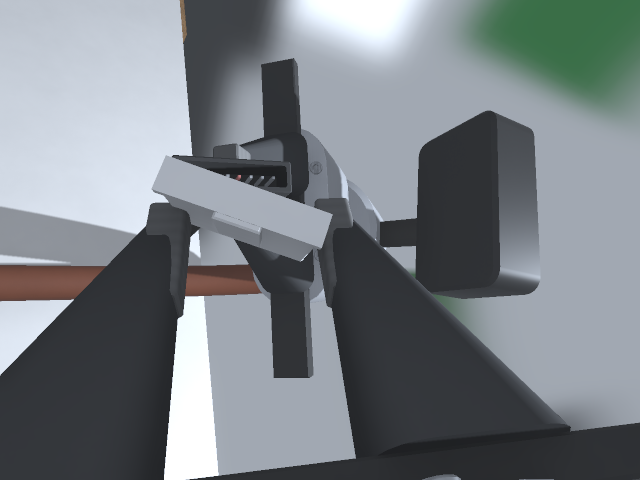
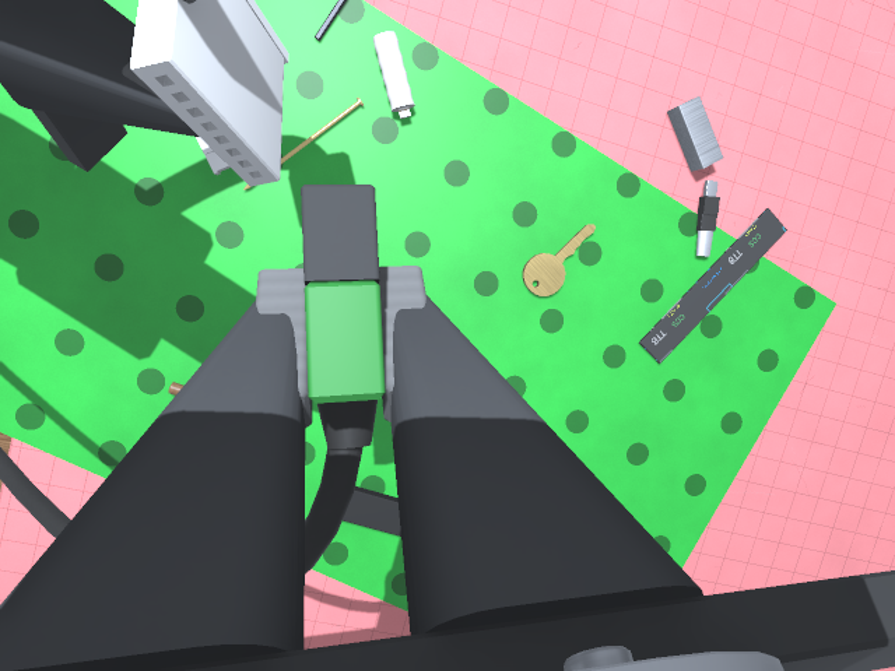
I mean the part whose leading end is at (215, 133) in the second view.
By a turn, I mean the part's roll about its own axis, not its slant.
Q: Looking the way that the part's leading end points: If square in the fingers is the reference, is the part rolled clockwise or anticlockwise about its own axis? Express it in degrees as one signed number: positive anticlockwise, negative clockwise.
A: -22
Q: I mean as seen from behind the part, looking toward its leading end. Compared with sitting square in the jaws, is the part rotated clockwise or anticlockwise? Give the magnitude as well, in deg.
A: Clockwise, 22°
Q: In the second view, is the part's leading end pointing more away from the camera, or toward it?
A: Toward
